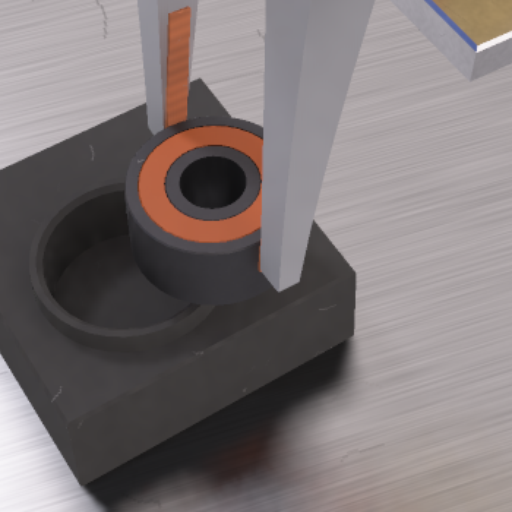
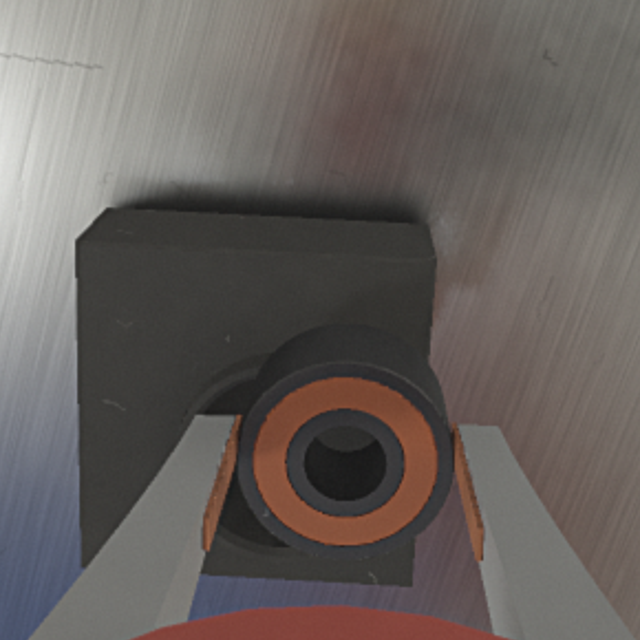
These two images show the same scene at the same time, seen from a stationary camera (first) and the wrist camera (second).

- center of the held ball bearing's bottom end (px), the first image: (216,234)
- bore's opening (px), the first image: (128,253)
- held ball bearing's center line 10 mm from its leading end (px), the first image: (214,202)
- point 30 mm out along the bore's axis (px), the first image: (113,157)
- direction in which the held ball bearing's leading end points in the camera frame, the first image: [-0.04, 0.65, 0.76]
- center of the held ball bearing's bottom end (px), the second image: (346,416)
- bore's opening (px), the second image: (282,466)
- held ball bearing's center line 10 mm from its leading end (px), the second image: (345,444)
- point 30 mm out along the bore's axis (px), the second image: (267,566)
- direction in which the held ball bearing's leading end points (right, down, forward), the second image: [0.02, -0.25, 0.97]
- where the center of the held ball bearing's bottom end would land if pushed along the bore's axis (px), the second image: (347,395)
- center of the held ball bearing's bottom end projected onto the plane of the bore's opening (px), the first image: (218,259)
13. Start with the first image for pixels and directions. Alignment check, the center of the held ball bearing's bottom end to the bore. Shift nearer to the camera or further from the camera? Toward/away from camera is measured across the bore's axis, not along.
further
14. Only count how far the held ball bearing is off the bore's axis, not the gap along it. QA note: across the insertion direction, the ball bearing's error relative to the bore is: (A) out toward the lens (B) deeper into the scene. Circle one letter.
A
